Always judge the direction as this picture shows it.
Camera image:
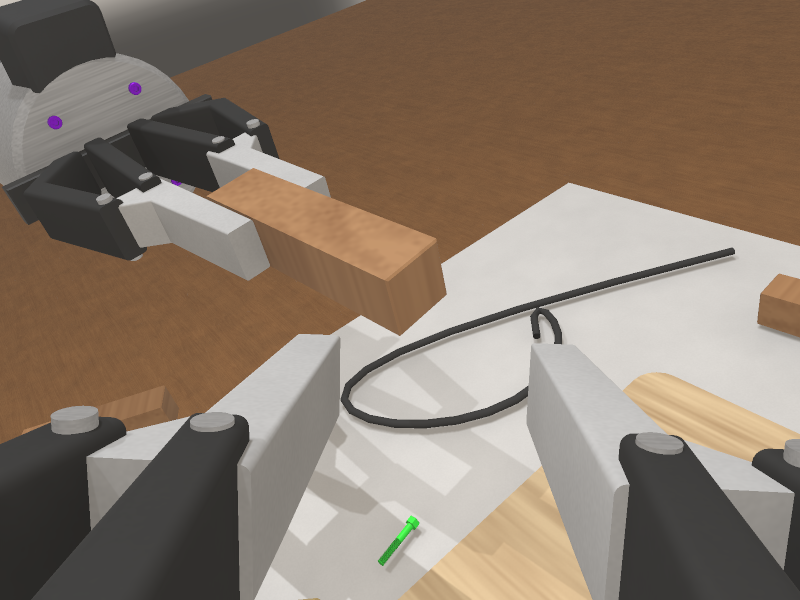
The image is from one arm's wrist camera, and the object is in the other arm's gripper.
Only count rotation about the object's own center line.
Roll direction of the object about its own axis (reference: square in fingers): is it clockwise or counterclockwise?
counterclockwise
